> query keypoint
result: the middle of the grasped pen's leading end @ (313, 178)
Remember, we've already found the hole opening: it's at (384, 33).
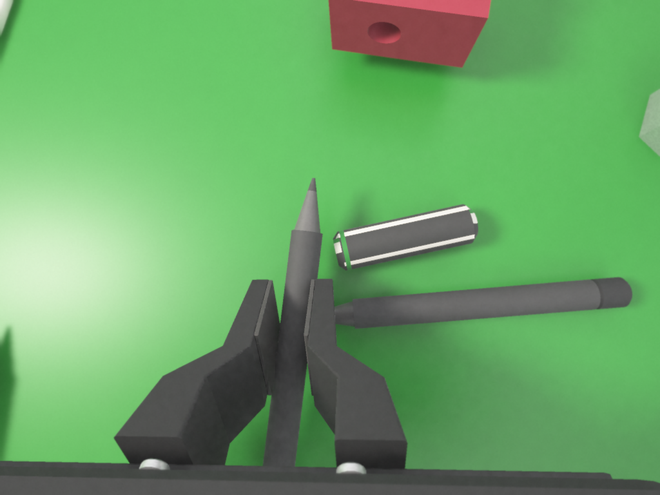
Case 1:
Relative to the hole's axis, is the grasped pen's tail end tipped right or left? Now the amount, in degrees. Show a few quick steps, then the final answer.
Leading end at (313, 178)
50 mm back along its center line: (293, 347)
If it were straight, that would be at (282, 347)
The difference has a component of 10.0 px right
At about 3.46 px/mm, that's 10.0 / 3.46 = 2.9 mm
Its tail end leans asin(2.9 / 50) = 3° that way, so its leading end points left
Final answer: 3 degrees right
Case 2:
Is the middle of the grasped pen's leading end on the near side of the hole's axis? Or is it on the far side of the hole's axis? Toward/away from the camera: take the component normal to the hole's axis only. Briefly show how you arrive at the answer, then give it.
Leading end at (313, 178), hole at (384, 33)
Gap along the axis ≈ 43.6 mm
Pushed straight in, it lands at (339, 40)
Its miss has a component of 15.2 px to the far side
Scale that way ≈ 2.05 px/mm
Offset = 15.2 / 2.05 = 7.4 mm
Final answer: far side
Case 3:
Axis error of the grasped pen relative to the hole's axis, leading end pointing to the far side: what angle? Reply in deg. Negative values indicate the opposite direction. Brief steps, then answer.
Leading end at (313, 178)
50 mm back along its center line: (293, 347)
If it were straight, that would be at (282, 347)
The difference has a component of 1.4 px to the far side
At about 0.63 px/mm, that's 1.4 / 0.63 = 2.2 mm
Its tail end leans asin(2.2 / 50) = 3° that way, so its leading end points to the near side
Final answer: -3
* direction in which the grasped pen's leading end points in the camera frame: [0.12, -0.99, 0.04]
